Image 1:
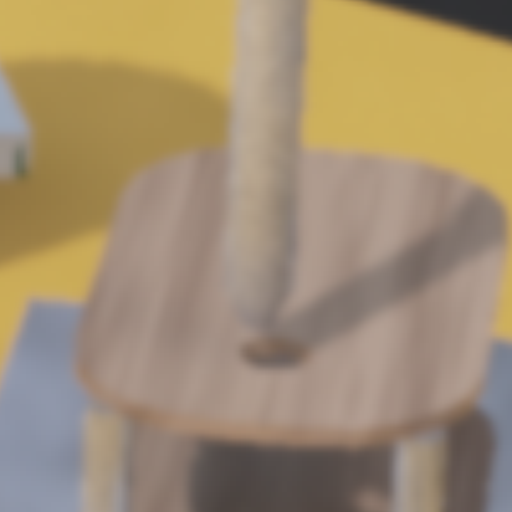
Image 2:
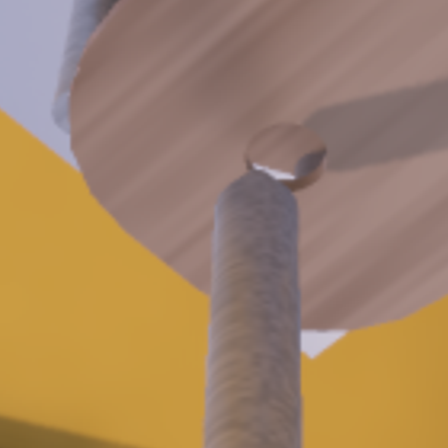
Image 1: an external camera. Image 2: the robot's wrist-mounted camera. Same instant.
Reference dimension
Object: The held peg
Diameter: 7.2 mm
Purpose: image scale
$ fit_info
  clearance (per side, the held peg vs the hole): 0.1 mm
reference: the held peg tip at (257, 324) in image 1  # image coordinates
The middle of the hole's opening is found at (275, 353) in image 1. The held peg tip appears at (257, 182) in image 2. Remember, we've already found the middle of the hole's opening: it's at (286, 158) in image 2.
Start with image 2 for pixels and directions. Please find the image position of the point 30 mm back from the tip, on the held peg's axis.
(253, 412)
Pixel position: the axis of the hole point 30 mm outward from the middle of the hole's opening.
(287, 378)
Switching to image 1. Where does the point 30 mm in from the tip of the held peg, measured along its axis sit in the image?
(270, 54)
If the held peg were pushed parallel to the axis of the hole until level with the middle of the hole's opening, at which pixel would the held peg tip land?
(255, 359)
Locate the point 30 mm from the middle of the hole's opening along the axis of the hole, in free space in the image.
(289, 84)
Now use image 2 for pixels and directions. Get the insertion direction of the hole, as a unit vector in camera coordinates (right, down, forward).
[0.03, -0.53, 0.85]
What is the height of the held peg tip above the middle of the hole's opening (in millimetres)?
3.9 mm
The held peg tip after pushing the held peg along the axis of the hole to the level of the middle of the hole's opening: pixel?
(257, 157)
